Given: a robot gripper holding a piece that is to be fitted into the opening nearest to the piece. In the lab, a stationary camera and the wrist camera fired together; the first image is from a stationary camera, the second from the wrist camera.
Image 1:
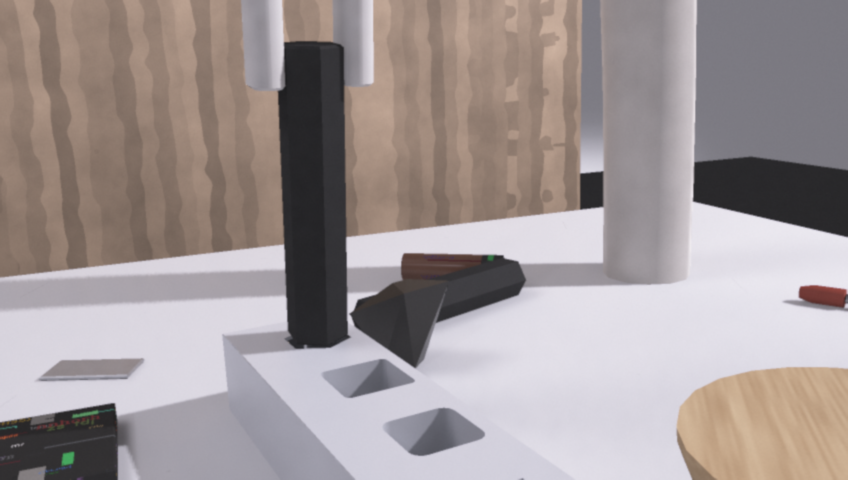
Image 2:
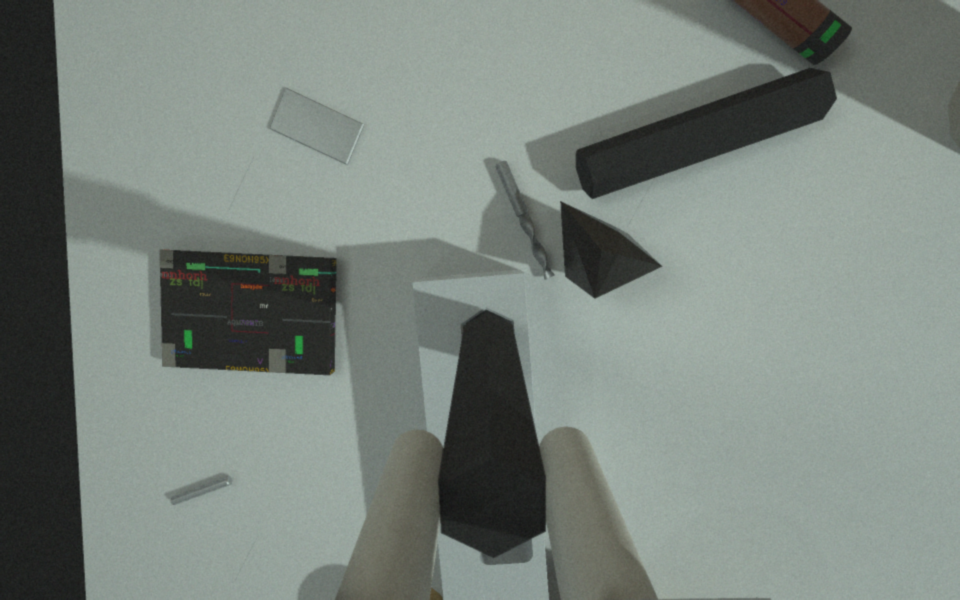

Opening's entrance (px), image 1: (317, 337)
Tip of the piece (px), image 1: (317, 334)
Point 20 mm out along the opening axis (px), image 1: (314, 290)
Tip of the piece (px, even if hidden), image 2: (488, 337)
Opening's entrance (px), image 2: (488, 337)
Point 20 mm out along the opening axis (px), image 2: (488, 346)
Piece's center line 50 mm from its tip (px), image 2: (489, 382)
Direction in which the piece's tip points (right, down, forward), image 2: [0.01, -0.22, 0.98]
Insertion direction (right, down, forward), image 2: [0.02, -0.10, 0.99]
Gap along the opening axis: 1.4 mm
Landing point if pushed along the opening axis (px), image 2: (488, 337)
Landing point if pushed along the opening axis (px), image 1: (317, 337)
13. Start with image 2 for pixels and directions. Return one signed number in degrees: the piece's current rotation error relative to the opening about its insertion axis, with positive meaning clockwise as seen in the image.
3
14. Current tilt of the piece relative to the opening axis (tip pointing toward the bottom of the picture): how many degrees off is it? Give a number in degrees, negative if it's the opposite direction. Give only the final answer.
-6
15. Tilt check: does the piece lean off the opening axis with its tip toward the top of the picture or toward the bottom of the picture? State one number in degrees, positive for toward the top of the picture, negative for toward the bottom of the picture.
6
